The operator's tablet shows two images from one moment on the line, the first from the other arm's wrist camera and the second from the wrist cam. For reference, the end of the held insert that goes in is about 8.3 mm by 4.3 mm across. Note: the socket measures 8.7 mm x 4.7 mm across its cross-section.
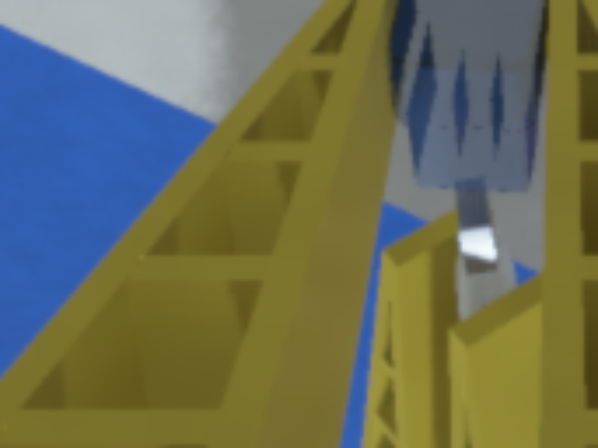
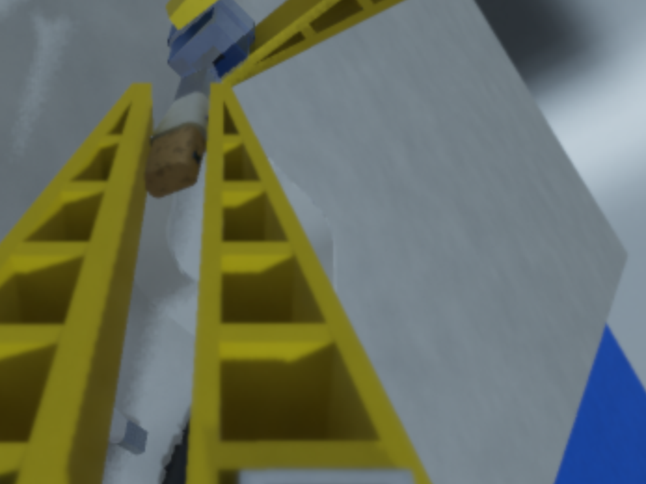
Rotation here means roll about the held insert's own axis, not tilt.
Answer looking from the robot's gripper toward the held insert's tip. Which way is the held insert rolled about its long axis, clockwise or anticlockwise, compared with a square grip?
anticlockwise

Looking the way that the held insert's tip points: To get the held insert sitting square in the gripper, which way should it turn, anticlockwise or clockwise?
clockwise
